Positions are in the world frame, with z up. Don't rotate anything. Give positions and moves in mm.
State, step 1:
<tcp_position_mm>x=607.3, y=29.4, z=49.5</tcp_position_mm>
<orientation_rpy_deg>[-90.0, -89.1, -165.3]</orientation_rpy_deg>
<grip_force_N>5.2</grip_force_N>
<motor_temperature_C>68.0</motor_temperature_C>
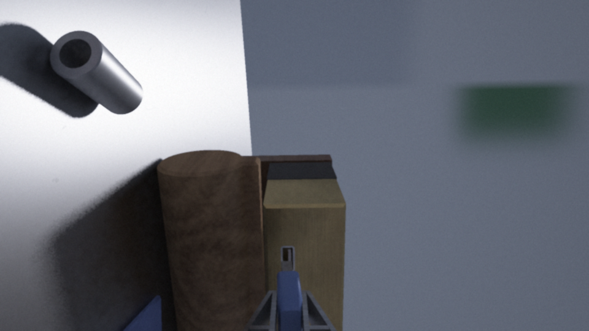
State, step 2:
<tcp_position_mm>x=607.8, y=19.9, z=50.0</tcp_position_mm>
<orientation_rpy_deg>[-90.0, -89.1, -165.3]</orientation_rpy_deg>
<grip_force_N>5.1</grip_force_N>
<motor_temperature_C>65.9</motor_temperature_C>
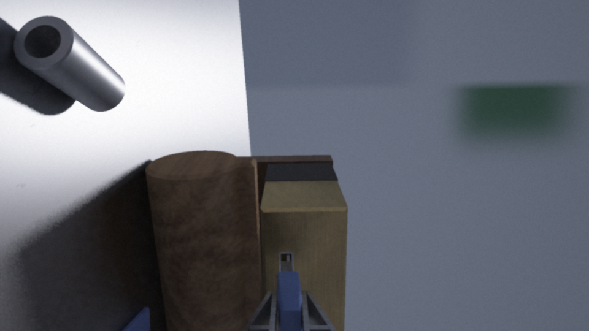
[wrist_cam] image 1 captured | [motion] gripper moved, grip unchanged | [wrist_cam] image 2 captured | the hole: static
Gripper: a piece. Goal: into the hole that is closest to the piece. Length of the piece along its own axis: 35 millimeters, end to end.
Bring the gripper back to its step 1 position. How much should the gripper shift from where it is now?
x=-0.5, y=9.5, z=-0.5
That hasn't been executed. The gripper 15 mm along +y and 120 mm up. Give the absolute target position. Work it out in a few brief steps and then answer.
Now at x=607.8, y=19.9, z=50.0
Move by x=0.0, y=15.0, z=120.0
x: 607.8 + 0.0 = 607.8
y: 19.9 + 15.0 = 34.9
z: 50.0 + 120.0 = 170.0
Final answer: x=607.8, y=34.9, z=170.0
